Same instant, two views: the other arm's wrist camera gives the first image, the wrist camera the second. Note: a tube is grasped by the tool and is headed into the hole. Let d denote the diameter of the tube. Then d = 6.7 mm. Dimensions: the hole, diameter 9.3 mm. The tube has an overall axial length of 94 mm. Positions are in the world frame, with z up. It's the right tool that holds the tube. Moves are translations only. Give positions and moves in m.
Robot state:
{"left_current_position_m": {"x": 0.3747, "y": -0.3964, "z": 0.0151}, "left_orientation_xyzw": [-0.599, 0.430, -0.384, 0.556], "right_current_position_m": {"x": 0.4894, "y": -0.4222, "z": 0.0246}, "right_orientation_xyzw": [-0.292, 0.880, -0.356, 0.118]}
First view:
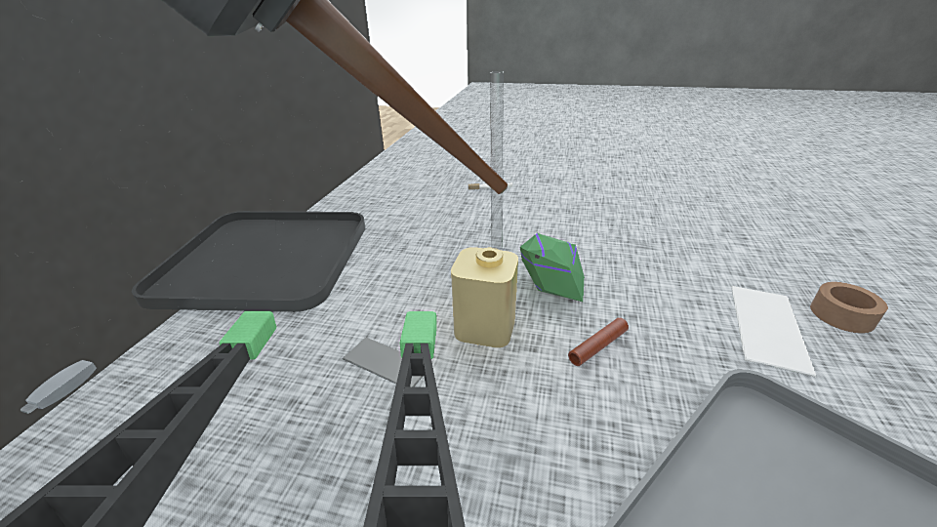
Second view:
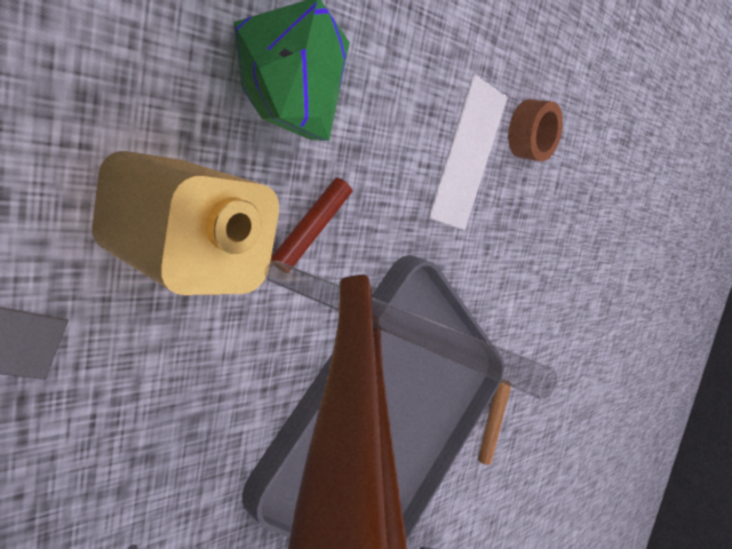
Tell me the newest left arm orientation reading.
[-0.599, 0.430, -0.384, 0.556]
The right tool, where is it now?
{"x": 0.4894, "y": -0.4222, "z": 0.0246}
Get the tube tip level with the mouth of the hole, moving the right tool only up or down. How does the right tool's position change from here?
{"x": 0.0000, "y": 0.0000, "z": -0.0121}
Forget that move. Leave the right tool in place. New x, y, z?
{"x": 0.4894, "y": -0.4222, "z": 0.0246}
